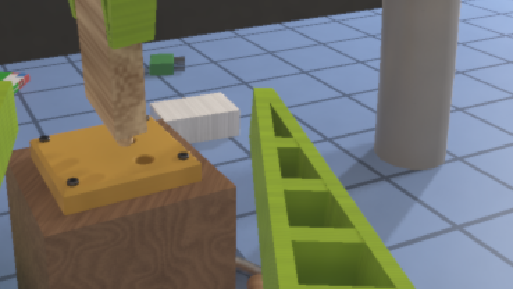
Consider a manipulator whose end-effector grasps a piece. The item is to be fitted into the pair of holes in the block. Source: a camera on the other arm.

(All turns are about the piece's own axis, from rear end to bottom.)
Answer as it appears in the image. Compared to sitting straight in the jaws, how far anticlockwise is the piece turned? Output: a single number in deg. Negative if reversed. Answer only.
0
